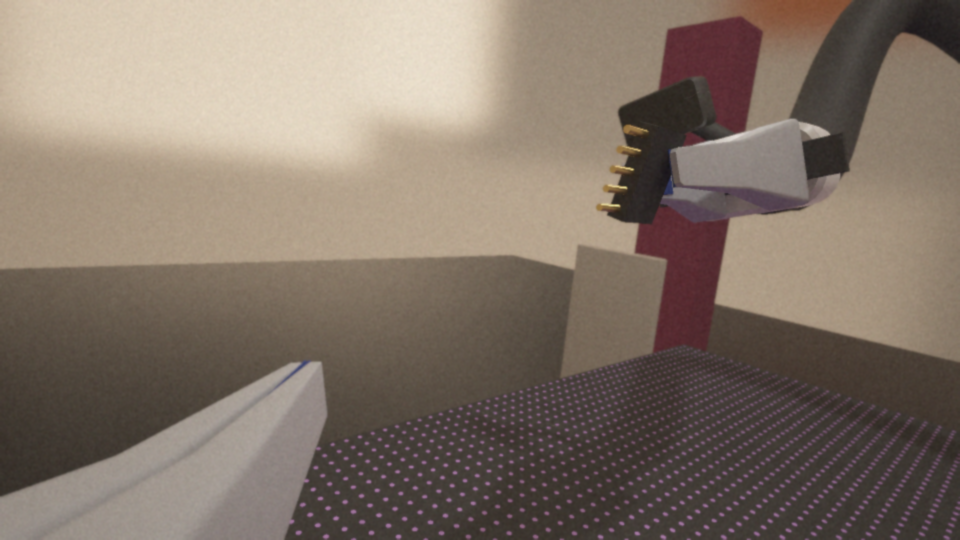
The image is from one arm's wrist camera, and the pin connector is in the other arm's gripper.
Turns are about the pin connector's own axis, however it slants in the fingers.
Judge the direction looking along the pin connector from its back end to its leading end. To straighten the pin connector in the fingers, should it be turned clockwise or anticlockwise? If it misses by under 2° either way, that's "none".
clockwise
